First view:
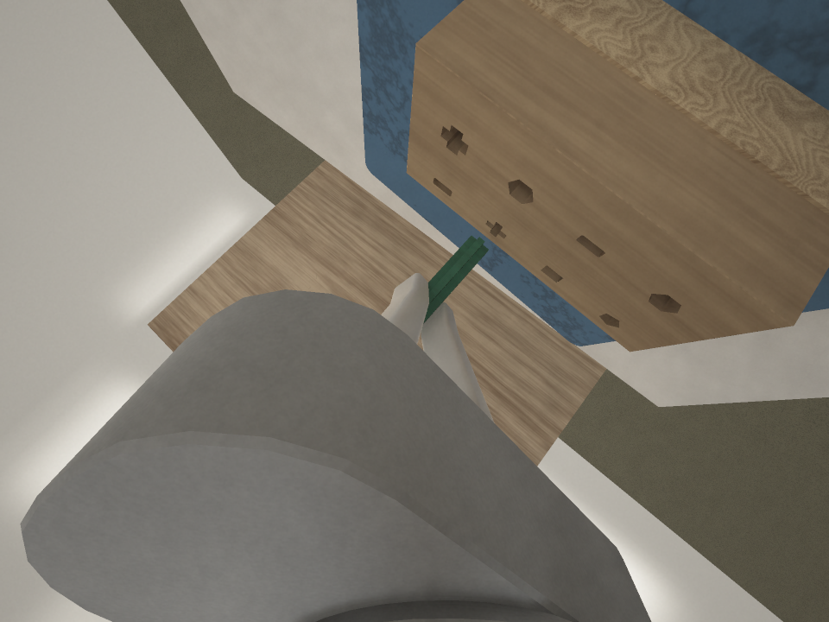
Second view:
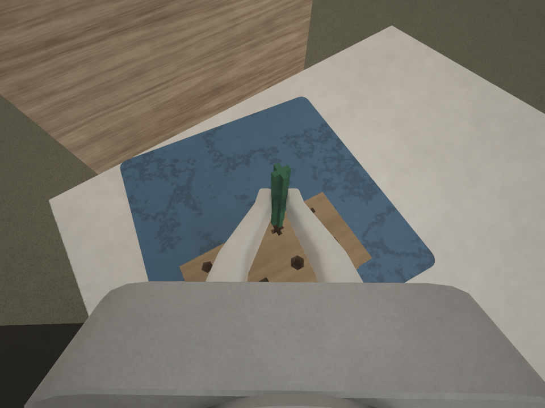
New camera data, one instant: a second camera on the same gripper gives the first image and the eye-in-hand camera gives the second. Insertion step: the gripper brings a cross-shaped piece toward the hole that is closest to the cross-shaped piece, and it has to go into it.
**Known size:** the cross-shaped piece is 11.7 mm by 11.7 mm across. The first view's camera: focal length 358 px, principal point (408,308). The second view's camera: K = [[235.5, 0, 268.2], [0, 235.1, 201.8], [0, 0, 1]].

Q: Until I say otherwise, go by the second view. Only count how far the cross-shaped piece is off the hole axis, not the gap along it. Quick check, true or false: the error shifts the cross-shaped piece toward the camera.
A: False
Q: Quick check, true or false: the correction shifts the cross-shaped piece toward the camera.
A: True
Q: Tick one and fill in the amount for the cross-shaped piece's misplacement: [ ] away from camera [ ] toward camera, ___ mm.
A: Away from camera, 3.9 mm
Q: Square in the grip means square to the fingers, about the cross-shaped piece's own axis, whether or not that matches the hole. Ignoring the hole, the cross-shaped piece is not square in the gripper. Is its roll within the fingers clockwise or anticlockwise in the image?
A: Anticlockwise
